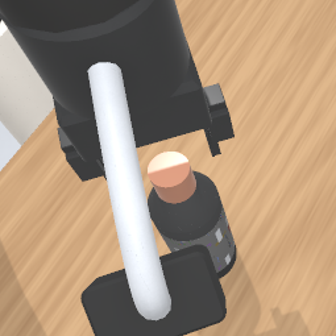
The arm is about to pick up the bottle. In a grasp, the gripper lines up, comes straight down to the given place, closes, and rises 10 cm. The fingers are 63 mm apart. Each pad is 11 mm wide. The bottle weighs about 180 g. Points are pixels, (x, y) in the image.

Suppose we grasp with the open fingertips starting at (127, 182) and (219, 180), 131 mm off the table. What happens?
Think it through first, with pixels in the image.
Way in: clear.
The fingers overlap it by 15 mm from their tips.
Width at the pads: 27 mm
Once gripped, the pads press on it head-on.
Weight: about 180 g
Center of mass: (194, 224), 1 mm horizontally from the middle of where it's gripped
The pads can hold that.
Answer: It's held firmly, and lifts cleanly.
